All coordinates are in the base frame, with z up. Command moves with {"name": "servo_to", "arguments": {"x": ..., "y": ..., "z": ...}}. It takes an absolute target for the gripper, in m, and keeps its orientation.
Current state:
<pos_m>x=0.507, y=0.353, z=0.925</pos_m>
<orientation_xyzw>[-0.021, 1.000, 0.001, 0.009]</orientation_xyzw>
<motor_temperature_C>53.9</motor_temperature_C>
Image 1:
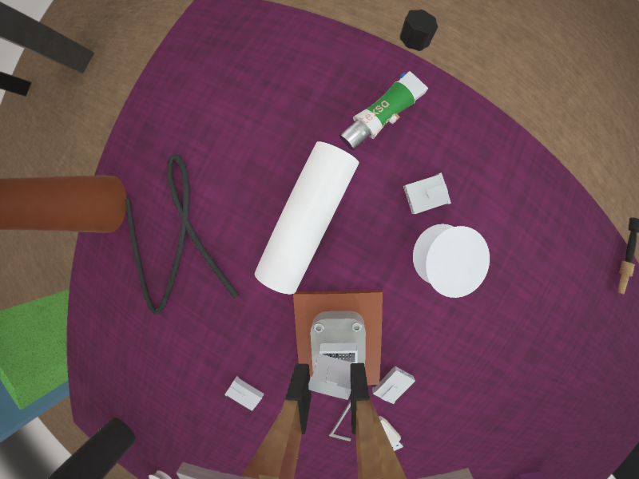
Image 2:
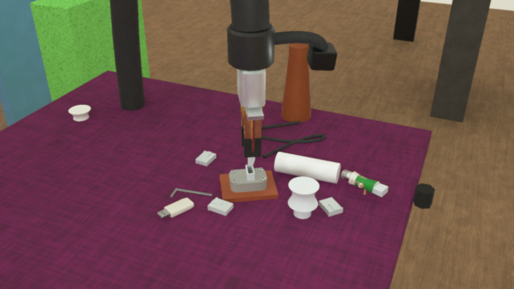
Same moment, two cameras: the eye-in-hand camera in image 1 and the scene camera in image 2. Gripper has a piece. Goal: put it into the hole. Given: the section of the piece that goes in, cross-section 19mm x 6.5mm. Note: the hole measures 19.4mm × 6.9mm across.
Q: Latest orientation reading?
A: [-0.021, 1.000, 0.001, 0.009]
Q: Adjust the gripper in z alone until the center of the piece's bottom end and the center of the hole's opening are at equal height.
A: {"name": "servo_to", "arguments": {"x": 0.507, "y": 0.353, "z": 0.916}}
